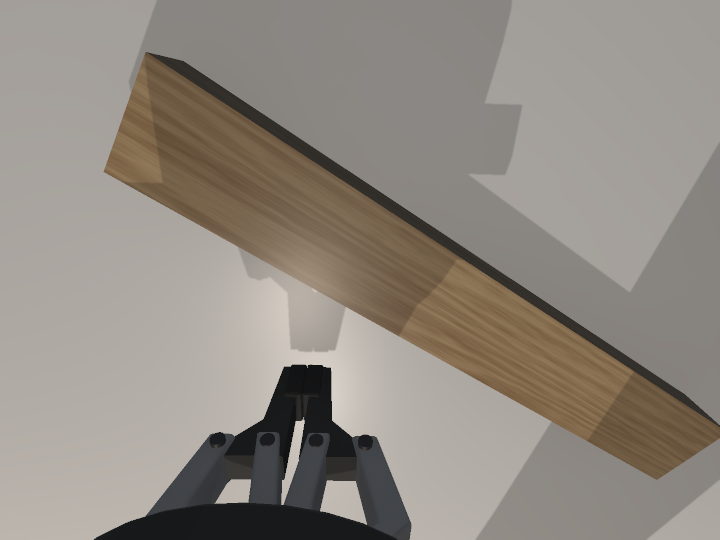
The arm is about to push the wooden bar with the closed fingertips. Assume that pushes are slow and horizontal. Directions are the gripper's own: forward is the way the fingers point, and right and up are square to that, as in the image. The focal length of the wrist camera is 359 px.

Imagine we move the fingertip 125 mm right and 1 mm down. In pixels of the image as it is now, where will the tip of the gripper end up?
(609, 384)

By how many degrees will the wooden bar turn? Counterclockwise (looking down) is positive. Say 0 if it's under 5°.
12
